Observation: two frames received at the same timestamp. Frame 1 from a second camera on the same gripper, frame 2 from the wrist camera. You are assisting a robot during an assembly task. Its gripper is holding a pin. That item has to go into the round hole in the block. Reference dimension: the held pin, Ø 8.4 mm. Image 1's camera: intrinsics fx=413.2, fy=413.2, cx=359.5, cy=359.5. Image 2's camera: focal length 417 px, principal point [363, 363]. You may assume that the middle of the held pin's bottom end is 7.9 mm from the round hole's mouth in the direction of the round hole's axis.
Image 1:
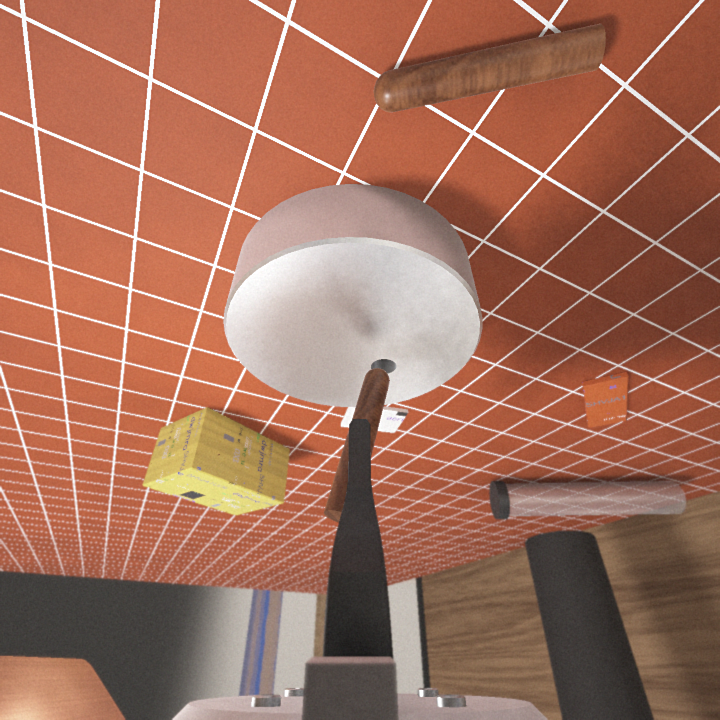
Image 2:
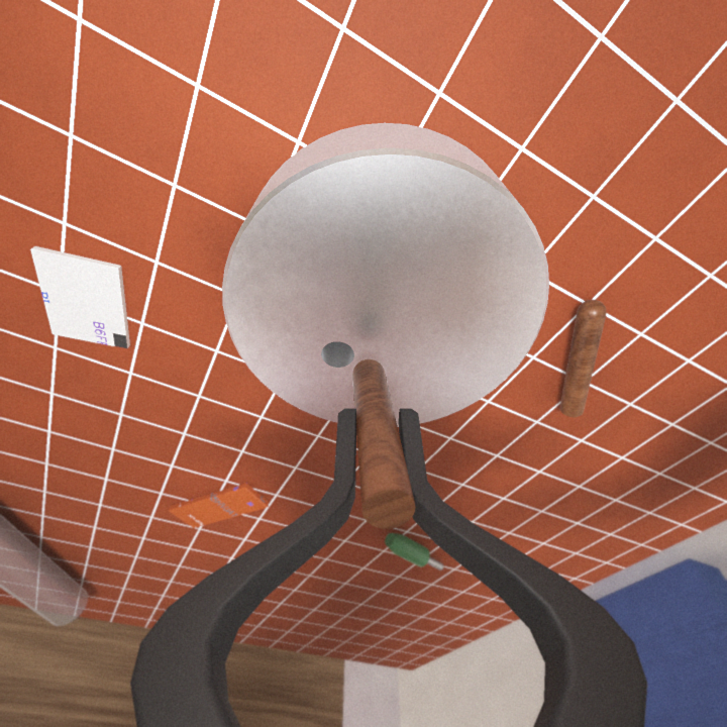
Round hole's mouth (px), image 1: [383, 366]
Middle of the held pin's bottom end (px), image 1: [379, 371]
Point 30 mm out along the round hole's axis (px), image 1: [386, 443]
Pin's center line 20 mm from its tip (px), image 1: [365, 421]
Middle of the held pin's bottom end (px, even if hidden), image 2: [367, 368]
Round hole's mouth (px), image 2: [337, 354]
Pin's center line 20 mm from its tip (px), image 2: [373, 409]
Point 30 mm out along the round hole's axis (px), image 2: [331, 438]
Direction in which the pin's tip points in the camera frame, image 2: [-0.06, -0.44, 0.90]
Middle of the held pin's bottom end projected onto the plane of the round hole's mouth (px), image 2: [367, 349]
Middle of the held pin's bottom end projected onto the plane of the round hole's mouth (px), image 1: [378, 352]

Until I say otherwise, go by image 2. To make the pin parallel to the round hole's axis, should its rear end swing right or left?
Left

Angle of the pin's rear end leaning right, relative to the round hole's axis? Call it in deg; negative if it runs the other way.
+3

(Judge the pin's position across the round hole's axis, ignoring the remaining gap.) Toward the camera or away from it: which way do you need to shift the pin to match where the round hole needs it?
Away

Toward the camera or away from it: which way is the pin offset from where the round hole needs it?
Toward

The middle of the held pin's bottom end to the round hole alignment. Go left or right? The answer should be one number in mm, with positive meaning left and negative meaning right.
+8.2

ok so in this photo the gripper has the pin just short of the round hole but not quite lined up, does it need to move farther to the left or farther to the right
farther to the left

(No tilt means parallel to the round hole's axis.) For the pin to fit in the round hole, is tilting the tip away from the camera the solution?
No
